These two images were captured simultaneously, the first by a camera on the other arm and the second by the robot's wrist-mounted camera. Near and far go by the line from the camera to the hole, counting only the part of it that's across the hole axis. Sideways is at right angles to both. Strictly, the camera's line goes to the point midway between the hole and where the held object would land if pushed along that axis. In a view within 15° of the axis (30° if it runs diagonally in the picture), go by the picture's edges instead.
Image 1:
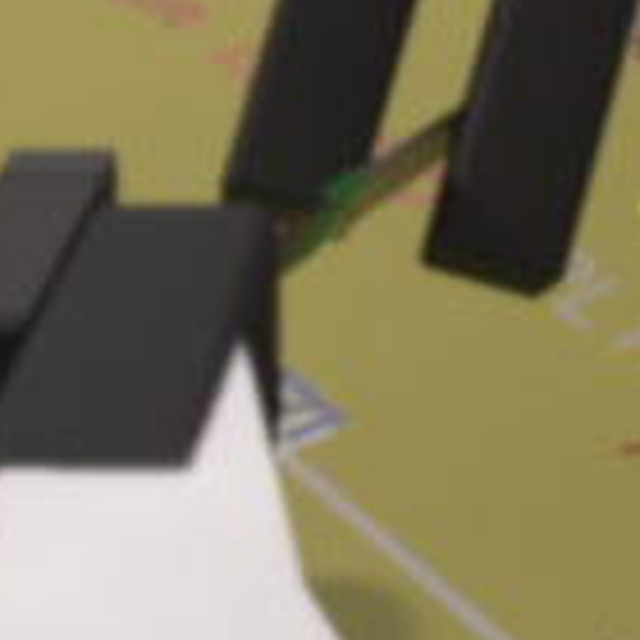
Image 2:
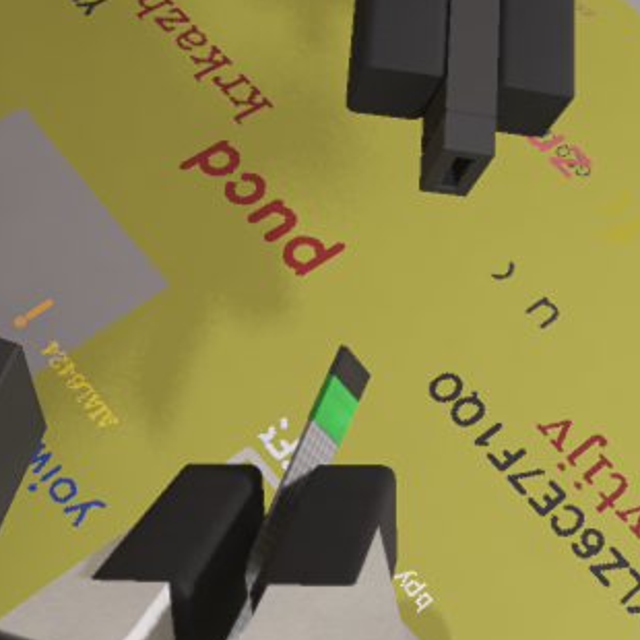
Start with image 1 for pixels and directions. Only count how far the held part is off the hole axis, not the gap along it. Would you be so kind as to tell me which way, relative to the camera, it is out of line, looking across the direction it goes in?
Away from the camera
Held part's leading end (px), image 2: (356, 360)
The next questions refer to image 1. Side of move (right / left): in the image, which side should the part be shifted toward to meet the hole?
Left
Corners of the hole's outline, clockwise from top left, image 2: (456, 158), (473, 160), (454, 188), (438, 186)
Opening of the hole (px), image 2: (455, 173)
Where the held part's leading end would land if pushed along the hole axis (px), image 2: (365, 189)
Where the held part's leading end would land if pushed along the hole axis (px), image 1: (237, 380)
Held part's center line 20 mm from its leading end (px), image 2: (291, 507)
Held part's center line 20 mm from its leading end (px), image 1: (389, 175)
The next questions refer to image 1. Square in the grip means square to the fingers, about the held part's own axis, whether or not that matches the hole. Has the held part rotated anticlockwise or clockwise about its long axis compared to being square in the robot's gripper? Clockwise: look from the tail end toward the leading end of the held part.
Anticlockwise
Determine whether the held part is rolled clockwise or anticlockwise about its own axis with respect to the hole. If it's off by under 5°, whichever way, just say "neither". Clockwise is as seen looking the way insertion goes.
Anticlockwise
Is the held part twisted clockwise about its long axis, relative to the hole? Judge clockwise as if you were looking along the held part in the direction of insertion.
No
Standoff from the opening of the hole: 23.0 mm
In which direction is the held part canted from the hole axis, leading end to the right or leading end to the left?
Left
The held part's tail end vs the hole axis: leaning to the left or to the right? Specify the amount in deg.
19° right
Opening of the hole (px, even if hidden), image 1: (69, 254)
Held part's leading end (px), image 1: (272, 255)
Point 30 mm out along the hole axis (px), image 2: (448, 407)
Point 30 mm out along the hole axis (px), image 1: (142, 115)
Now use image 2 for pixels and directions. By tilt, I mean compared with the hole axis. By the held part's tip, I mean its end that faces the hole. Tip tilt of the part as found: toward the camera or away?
As found, the tip is tilted 4° away from the camera.
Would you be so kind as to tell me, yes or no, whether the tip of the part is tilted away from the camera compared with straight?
Yes
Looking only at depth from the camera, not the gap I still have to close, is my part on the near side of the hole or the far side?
It's on the far side.
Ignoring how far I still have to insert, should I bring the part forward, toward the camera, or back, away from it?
I should bring it forward.
